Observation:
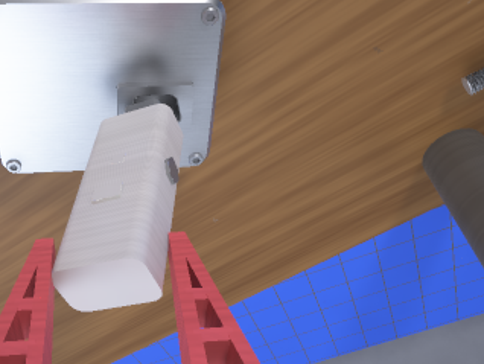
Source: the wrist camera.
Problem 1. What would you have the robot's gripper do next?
Swing the held part's tail end 12 degrees right, pivoting on its leading end. Twist it 25 degrees clockwise, as seen from its tail end. Shift the held part 3 mm right and 2 mm away from the camera. Then push it straight in.
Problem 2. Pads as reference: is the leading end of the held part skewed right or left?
Right
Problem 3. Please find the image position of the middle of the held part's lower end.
(145, 112)
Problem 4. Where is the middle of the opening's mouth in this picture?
(155, 110)
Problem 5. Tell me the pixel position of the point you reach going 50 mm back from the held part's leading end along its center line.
(121, 219)
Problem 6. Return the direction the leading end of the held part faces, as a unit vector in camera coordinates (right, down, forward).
[0.11, -0.68, 0.73]
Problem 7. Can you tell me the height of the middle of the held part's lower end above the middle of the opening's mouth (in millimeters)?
3 mm
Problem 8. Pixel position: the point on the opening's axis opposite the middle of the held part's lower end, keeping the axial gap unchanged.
(156, 115)
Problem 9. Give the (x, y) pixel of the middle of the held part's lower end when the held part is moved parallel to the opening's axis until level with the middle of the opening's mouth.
(145, 107)
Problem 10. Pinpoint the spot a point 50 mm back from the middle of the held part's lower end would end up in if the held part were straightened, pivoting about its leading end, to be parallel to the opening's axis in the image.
(160, 220)
